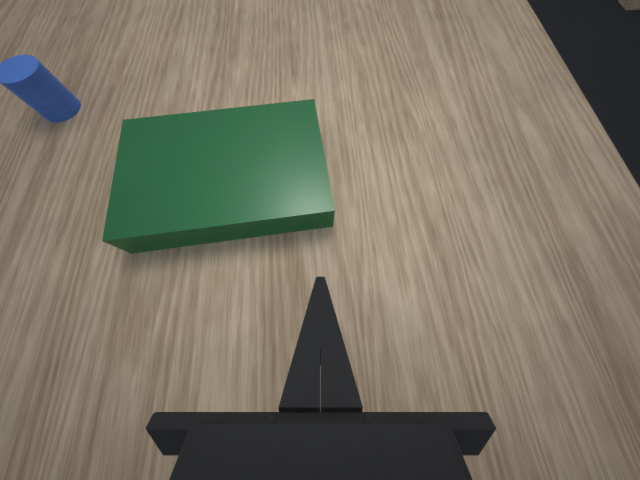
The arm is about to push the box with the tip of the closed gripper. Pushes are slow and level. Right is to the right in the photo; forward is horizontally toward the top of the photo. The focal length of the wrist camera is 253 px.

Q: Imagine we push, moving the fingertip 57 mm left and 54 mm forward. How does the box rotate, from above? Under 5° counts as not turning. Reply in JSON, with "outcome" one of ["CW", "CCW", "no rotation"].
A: {"outcome": "no rotation"}

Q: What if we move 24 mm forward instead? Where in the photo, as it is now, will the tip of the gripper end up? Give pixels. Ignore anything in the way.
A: (320, 247)

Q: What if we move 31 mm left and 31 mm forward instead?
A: (279, 239)
